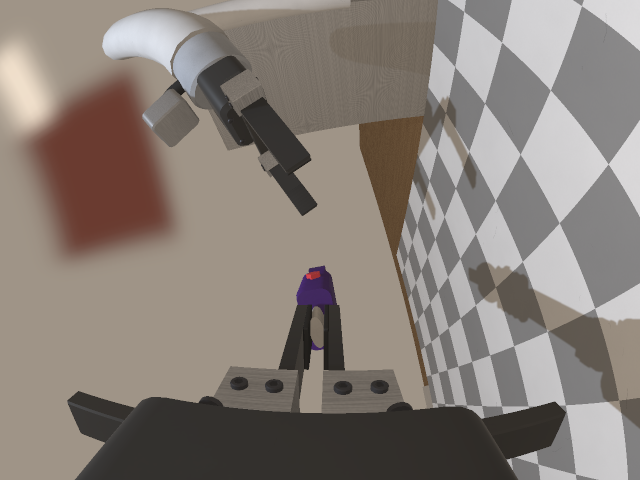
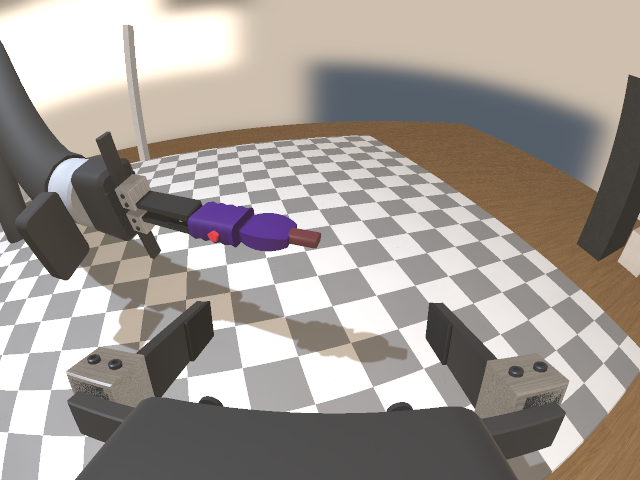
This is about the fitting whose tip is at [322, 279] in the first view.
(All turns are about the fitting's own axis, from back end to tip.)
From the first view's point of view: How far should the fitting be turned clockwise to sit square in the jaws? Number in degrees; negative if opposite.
11
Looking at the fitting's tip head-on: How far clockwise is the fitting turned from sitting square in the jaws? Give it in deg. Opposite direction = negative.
11
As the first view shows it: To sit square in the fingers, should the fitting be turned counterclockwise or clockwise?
Clockwise
